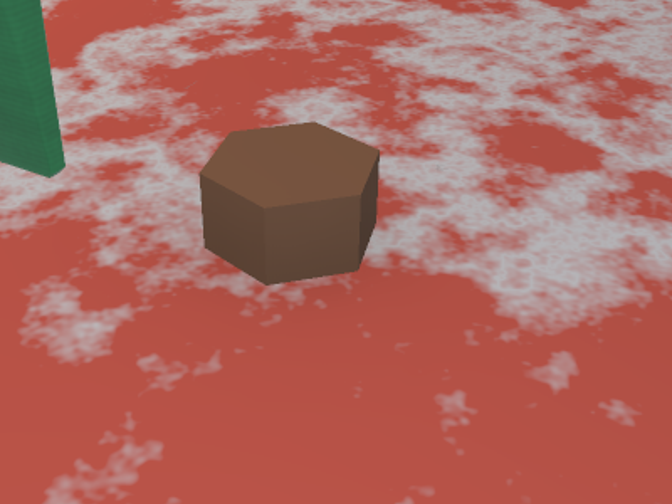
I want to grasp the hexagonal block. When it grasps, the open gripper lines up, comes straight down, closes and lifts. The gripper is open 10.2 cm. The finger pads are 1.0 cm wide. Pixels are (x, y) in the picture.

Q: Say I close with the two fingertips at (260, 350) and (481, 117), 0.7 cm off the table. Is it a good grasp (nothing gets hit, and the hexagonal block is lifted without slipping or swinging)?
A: No
